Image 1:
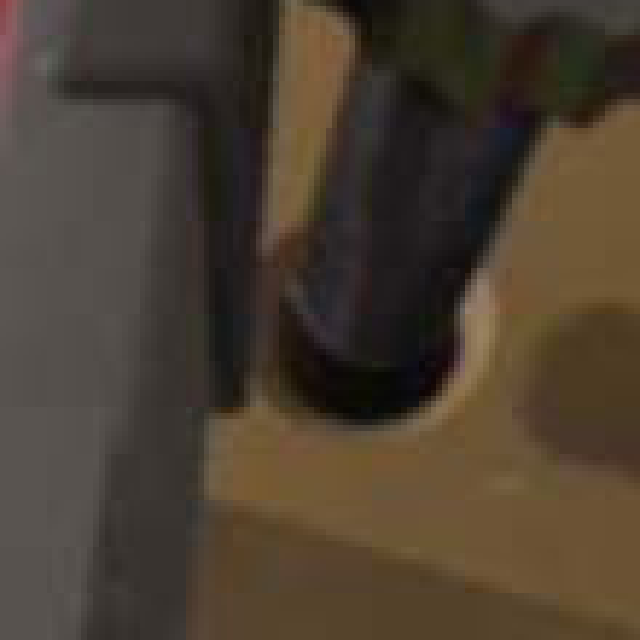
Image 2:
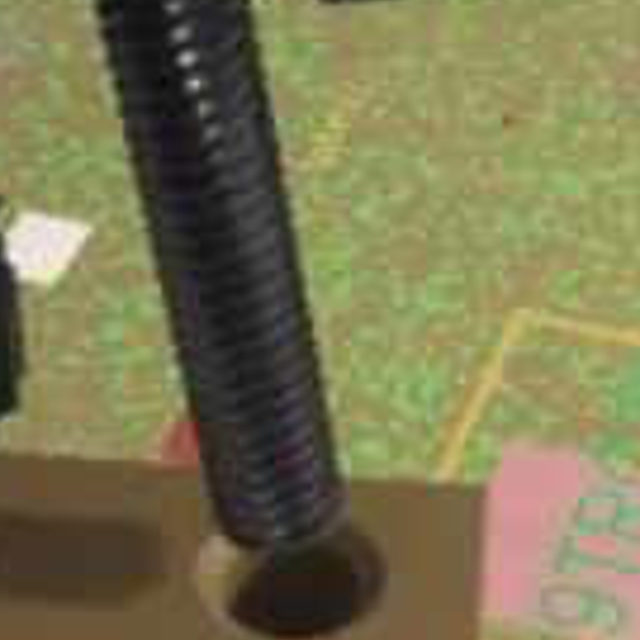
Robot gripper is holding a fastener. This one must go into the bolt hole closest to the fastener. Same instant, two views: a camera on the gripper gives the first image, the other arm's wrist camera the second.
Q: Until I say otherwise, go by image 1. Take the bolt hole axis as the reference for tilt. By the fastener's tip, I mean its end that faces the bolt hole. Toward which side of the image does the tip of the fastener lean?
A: Left
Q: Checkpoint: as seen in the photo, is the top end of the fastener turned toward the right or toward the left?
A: right
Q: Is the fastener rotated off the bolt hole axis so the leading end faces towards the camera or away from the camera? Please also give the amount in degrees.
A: 6° away
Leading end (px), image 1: (377, 281)
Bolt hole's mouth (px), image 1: (368, 319)
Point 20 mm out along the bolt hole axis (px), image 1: (359, 188)
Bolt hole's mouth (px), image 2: (291, 573)
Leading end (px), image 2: (281, 516)
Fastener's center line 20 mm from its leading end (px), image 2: (242, 331)
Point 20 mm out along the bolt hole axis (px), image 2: (292, 404)
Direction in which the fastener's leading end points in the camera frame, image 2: [0.12, 0.69, 0.71]
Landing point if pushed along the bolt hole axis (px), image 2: (281, 571)
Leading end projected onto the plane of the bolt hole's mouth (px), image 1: (379, 324)
